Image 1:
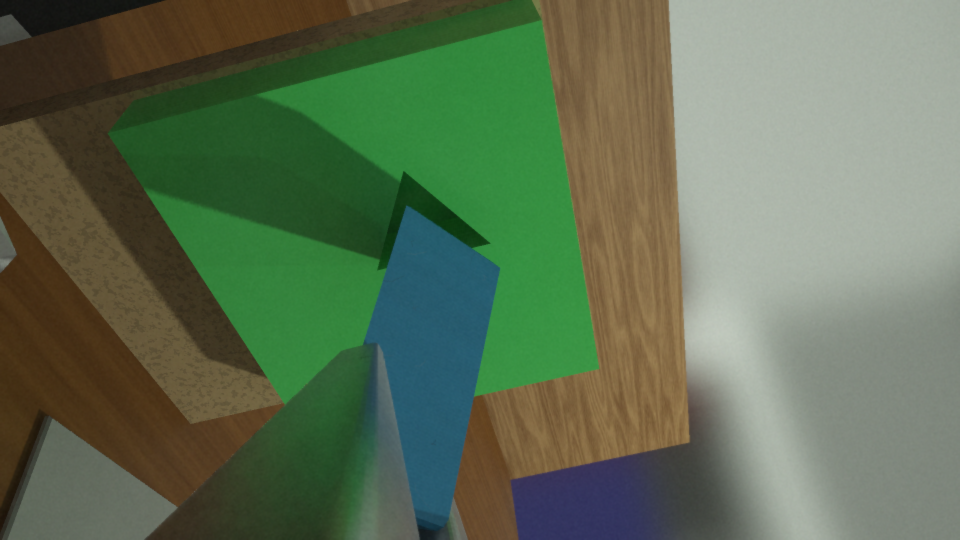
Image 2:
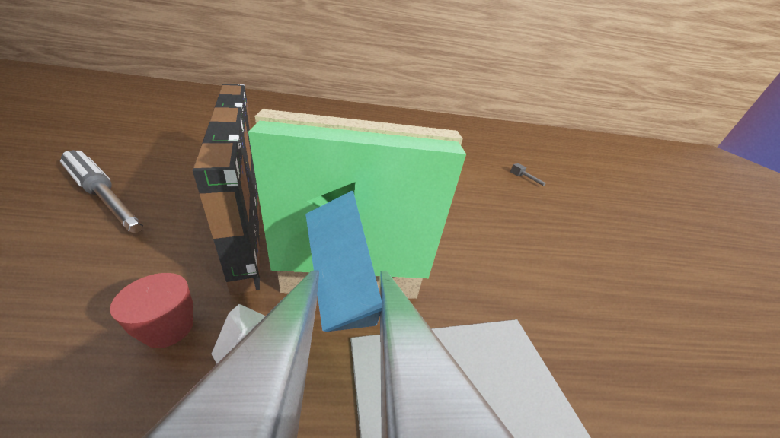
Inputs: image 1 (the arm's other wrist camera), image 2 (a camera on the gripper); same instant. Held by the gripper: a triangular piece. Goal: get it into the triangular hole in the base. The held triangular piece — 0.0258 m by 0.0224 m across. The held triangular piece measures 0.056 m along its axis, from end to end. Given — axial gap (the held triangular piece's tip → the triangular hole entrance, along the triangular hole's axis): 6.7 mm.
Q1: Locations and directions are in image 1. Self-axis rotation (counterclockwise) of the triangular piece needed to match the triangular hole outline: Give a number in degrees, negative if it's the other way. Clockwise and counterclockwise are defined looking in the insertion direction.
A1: -4
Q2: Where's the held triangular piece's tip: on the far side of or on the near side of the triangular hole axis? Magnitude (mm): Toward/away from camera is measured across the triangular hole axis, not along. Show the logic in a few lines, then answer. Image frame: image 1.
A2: Image 1: tip at (434, 246), triangular hole at (424, 230)
Image 2: tip at (337, 207), triangular hole at (338, 203)
Let g be the gap along the axis, d the offset away from image 1's camera, and s the offset to the right in image 1
s ≈ 2.0 mm
In image 1 it looks 3.4 mm out along the axis: 0.57 g + 0.82 d - 0.01 s = 3.4
In image 2 it looks -0.2 mm across the axis (right is positive): 0.99 d + 0.12 s = -0.2
Solving: g = 6.6 mm, d = -0.4 mm
So: Near side, 0.4 mm
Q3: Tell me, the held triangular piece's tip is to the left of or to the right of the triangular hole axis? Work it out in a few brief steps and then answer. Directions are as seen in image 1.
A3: Tip at (434, 246), triangular hole at (424, 230)
Gap along the axis ≈ 6.7 mm
Pushed straight in, it lands at (433, 228)
Its miss has a component of 9.2 px right
Scale that way ≈ 4.51 px/mm
Offset = 9.2 / 4.51 = 2.0 mm
So: Right
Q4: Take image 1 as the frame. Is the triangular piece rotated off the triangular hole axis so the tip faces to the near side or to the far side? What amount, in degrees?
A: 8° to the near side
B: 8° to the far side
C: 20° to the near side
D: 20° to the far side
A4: C
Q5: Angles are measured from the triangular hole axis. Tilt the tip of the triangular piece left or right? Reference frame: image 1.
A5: Left
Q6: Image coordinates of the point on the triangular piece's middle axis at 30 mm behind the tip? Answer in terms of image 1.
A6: (399, 374)
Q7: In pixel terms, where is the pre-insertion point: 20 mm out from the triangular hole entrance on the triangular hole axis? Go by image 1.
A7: (426, 287)
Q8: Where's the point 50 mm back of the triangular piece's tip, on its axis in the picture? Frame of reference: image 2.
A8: (358, 309)
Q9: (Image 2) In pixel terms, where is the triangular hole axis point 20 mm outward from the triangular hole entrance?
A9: (334, 228)
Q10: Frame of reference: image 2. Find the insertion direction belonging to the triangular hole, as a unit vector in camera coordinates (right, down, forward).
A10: [-0.05, -0.59, 0.80]
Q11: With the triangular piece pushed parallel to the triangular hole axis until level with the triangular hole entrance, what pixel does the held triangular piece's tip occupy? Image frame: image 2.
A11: (338, 200)
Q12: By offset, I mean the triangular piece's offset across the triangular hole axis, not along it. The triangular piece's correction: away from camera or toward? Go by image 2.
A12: Away from the camera.
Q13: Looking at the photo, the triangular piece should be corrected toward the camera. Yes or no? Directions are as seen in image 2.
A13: No
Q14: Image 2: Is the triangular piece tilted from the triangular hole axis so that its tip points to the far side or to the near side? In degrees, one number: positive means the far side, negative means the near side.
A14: -18
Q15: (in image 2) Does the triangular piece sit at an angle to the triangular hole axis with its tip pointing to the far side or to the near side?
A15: Near side
